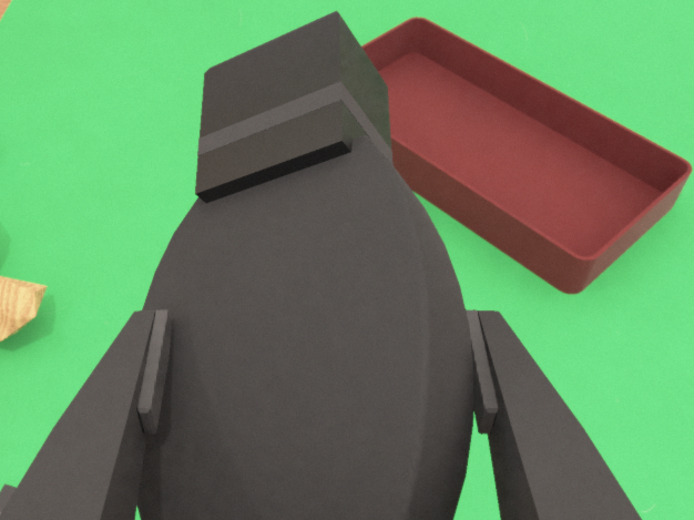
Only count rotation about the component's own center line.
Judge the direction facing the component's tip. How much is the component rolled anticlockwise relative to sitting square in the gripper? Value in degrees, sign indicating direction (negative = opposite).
-30

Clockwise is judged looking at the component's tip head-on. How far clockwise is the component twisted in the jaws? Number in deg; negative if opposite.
30

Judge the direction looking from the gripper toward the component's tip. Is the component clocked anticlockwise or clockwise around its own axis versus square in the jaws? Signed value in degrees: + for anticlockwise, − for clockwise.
30

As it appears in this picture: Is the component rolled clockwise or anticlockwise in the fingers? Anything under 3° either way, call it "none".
Anticlockwise
